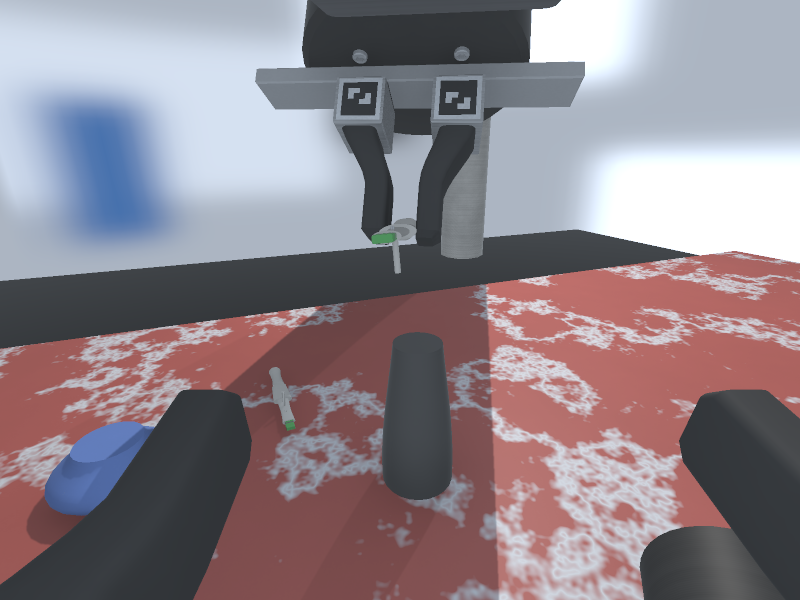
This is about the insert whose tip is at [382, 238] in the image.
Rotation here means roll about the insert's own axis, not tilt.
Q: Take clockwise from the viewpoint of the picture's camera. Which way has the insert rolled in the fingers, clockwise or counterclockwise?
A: Counterclockwise
